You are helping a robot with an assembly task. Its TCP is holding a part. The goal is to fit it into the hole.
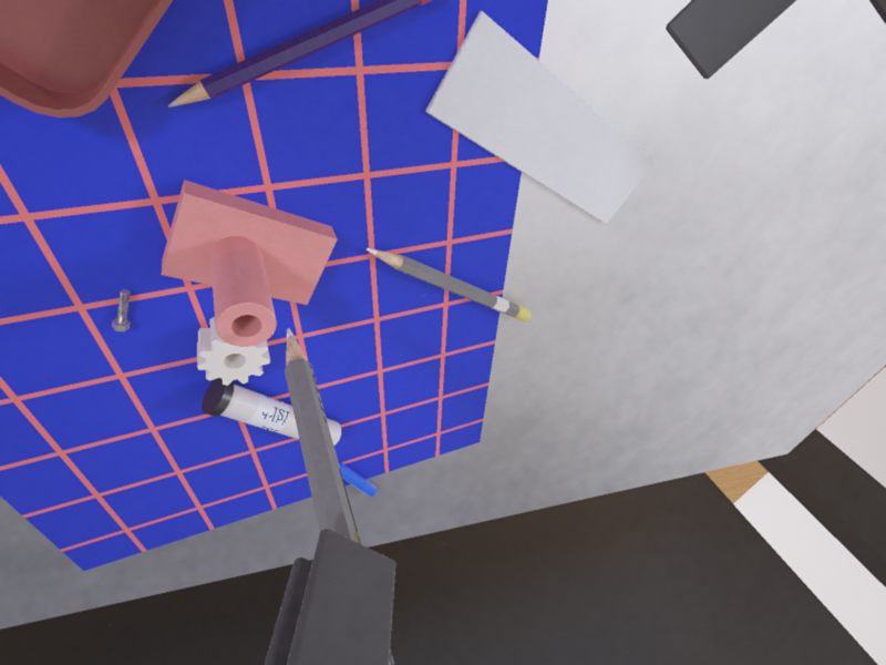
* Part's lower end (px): (288, 329)
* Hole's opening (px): (246, 326)
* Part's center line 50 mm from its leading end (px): (313, 428)
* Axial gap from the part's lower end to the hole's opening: 6.6 mm
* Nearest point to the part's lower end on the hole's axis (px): (248, 336)
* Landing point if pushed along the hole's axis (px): (286, 319)

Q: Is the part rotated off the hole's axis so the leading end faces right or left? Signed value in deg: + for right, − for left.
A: 0

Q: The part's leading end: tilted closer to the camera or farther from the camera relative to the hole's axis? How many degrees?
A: Closer, 1 deg

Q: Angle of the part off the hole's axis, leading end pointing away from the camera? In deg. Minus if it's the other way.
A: -1

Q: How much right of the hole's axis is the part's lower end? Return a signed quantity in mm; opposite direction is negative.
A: 14.9
